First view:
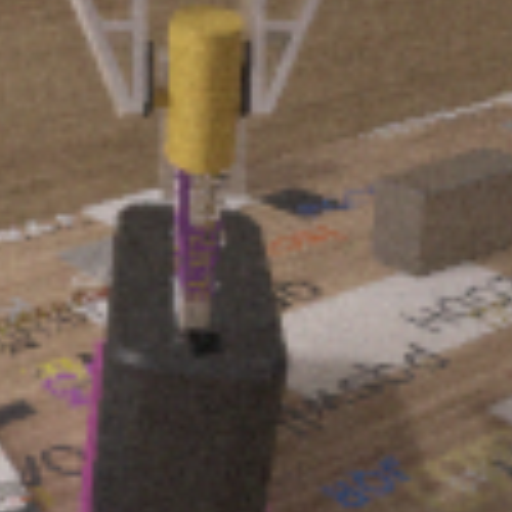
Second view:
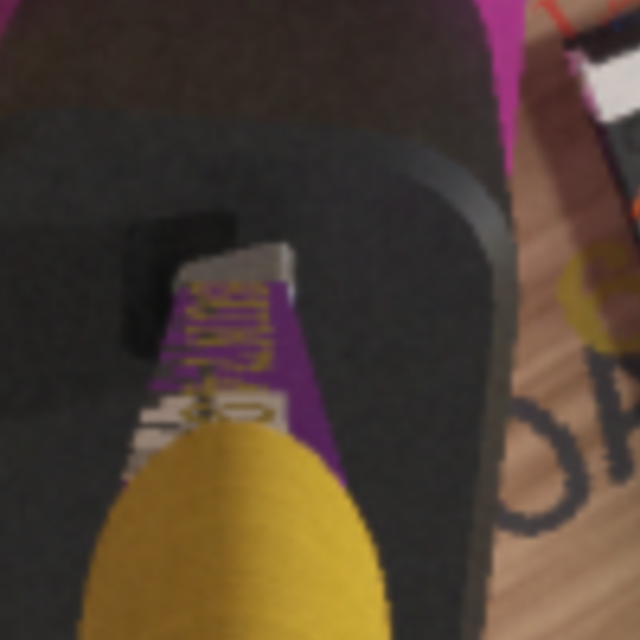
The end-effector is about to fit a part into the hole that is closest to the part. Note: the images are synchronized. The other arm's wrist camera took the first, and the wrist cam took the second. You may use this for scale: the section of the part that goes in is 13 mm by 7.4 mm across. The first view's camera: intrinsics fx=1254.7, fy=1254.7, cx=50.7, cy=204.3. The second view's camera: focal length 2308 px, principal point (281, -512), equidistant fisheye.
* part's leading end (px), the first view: (191, 317)
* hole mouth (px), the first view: (207, 342)
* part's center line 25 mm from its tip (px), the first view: (196, 216)
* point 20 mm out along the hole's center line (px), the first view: (217, 264)
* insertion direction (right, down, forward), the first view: [-0.07, 0.93, 0.36]
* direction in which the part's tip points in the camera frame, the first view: [-0.01, 0.94, 0.35]
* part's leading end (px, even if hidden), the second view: (234, 327)
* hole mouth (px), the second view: (177, 293)
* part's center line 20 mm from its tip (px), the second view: (234, 472)
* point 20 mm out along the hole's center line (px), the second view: (148, 427)
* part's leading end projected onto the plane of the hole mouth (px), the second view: (240, 288)
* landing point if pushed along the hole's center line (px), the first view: (188, 342)
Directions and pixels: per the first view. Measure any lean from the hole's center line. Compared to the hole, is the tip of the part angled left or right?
Right.
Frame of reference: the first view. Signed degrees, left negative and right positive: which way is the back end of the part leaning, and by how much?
-4°
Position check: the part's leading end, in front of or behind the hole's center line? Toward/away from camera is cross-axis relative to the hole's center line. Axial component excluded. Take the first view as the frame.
in front
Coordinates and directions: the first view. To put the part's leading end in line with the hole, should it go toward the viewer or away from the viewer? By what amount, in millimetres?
1 mm away
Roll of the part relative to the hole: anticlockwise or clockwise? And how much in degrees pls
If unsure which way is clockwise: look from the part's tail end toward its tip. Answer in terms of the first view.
3° anticlockwise
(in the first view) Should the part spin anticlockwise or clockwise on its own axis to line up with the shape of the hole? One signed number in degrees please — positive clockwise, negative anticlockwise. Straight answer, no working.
3
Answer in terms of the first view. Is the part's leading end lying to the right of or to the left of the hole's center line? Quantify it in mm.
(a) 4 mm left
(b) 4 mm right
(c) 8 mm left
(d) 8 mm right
a
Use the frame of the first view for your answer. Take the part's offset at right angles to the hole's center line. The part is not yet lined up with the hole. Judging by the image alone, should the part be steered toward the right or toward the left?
Toward the right
